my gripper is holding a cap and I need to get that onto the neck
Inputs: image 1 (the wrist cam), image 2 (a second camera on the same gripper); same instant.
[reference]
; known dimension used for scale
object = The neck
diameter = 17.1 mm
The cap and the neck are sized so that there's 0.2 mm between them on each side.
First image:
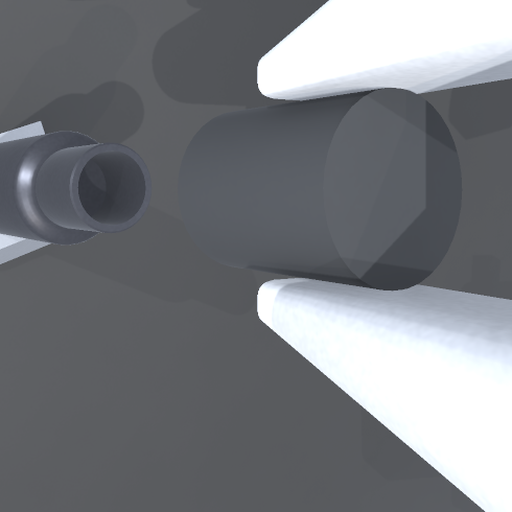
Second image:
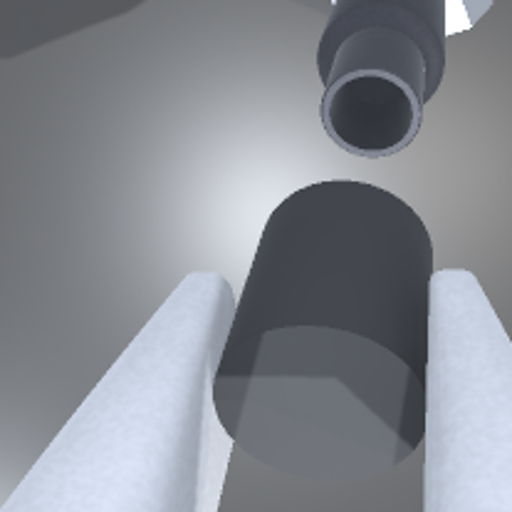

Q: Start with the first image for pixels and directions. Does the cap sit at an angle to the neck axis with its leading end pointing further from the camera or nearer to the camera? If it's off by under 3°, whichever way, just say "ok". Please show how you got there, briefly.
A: If it were straight, the cap would be seen about 36° from end-on
It's seen about 38° from end-on
Its tail end leans 38 - 36 = 2° further from the camera, so its leading end points nearer to the camera
=> ok

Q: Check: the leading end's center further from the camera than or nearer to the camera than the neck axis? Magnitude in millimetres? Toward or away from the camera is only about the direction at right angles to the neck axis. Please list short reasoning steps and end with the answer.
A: The first image: leading end at [242, 189], neck at [112, 187]
The second image: leading end at [346, 255], neck at [370, 114]
Let g be the gap along the axis, d the offset away from the first image's camera, and s the offset downward in the first image
s ≈ 0.2 mm
In the first image it looks 17.9 mm out along the axis: 0.43 g + 0.9 d = 17.9
In the second image it looks 17.7 mm out along the axis: 0.46 g - 0.87 d - 0.2 s = 17.7
Solving: g = 40.0 mm, d = 0.8 mm
=> Further, 0.8 mm
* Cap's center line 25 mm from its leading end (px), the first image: [383, 189]
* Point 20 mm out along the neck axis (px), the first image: [165, 187]
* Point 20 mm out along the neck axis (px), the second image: [359, 175]
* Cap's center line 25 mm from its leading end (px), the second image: [321, 397]
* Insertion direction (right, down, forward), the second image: [0.01, -0.64, 0.77]
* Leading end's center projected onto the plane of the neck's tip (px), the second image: [372, 110]
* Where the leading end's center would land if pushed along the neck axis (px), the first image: [116, 189]
